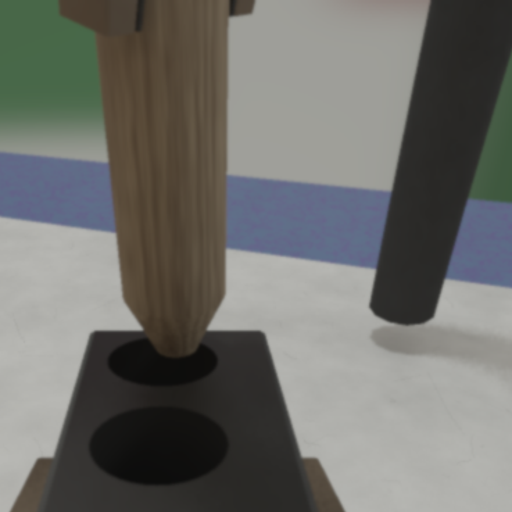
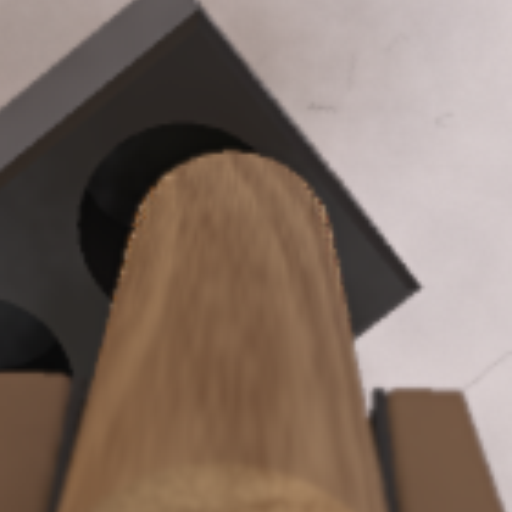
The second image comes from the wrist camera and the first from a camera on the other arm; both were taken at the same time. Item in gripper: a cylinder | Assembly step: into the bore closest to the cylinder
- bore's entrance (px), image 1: (162, 359)
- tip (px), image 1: (176, 346)
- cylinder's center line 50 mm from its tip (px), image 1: (165, 117)
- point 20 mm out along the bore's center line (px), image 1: (161, 276)
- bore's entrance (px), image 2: (182, 225)
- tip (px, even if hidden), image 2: (232, 220)
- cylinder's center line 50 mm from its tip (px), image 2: (228, 359)
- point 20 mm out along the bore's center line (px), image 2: (193, 268)
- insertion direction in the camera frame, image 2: [-0.08, -0.25, 0.96]
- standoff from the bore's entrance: 0.8 mm
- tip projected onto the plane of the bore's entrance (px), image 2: (232, 218)
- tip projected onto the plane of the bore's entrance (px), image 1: (176, 349)
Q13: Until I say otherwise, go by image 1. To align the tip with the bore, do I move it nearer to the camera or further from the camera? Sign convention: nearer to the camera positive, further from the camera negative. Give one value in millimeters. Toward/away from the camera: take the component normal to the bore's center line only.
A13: 5.3
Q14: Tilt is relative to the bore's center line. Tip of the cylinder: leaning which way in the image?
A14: Right
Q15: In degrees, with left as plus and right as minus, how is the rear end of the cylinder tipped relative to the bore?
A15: +2.4°
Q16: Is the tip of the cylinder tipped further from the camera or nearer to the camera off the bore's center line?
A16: further
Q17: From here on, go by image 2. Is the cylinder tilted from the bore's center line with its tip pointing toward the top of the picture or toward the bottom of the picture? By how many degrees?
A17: up, 1.5 deg
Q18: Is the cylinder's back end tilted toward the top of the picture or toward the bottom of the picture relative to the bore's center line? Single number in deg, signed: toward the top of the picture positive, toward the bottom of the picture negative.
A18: -1.5
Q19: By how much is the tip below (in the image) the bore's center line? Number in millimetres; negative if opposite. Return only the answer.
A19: -0.8
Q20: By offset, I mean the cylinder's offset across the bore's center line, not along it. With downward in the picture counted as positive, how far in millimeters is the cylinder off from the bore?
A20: -0.8 mm
